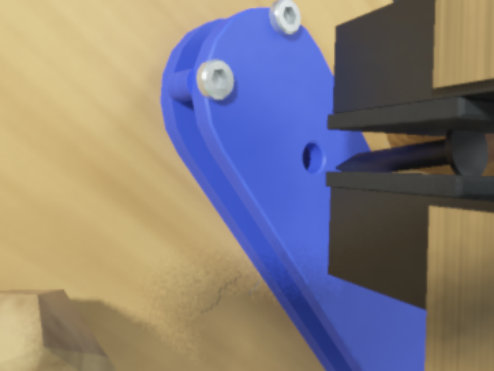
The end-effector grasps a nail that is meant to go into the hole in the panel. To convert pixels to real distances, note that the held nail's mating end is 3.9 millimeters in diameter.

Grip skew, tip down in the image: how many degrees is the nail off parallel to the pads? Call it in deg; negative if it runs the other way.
7

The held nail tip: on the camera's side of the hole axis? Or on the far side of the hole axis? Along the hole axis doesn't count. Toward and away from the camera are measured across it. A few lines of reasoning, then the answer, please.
Tip at [336, 167], hole at [314, 157]
Gap along the axis ≈ 6.1 mm
Pushed straight in, it lands at [310, 168]
Its miss has a component of 3.7 px towards the camera
Scale that way ≈ 3.67 px/mm
Offset = 3.7 / 3.67 = 1.0 mm
Answer: camera's side

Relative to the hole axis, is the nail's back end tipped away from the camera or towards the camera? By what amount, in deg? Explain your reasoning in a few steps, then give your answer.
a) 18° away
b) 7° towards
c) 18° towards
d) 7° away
If it were straight, the nail would be seen about 50° from end-on
It's seen about 43° from end-on
Its back end leans 50 - 43 = 7° towards the camera, so its tip points away from the camera
Answer: b

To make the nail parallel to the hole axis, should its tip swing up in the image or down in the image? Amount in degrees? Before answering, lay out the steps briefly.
Tip at [336, 167]
20 mm back along its center line: [427, 154]
If it were straight, that would be at [437, 165]
The difference has a component of 11.2 px up in the image
At about 6.65 px/mm, that's 11.2 / 6.65 = 1.7 mm
Its back end leans asin(1.7 / 20) = 5° that way, so its tip points down in the image
Answer: up, 5°

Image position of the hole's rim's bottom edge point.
[314, 173]

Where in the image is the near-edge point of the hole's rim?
[303, 158]

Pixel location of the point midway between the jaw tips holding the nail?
[382, 152]

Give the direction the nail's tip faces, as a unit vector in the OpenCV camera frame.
[-0.60, 0.10, 0.80]

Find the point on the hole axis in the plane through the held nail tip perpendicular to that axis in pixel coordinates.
[339, 156]

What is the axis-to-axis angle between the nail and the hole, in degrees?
8°

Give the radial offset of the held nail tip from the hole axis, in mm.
2.2 mm
